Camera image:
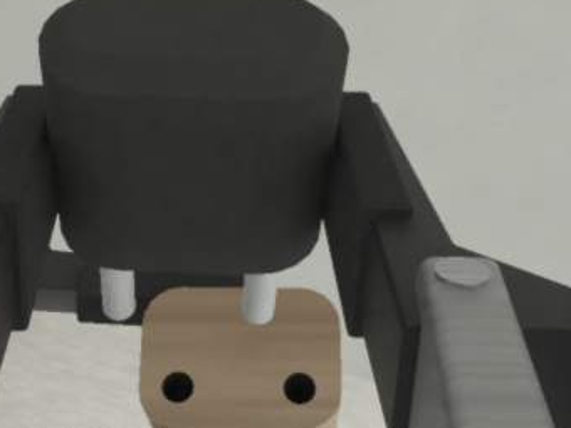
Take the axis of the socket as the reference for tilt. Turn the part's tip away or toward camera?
away
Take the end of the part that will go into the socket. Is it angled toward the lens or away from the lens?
Toward the lens
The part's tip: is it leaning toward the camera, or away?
toward
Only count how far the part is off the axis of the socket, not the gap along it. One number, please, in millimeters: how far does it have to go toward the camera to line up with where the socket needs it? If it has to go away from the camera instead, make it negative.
+5 mm
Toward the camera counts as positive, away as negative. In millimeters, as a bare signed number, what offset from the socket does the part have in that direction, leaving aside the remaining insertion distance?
-5
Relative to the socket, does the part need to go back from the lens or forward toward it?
Forward toward the lens, 5 mm.
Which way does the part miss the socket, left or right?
left
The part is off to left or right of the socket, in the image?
Left
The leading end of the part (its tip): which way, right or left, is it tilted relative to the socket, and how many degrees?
Left, 8°
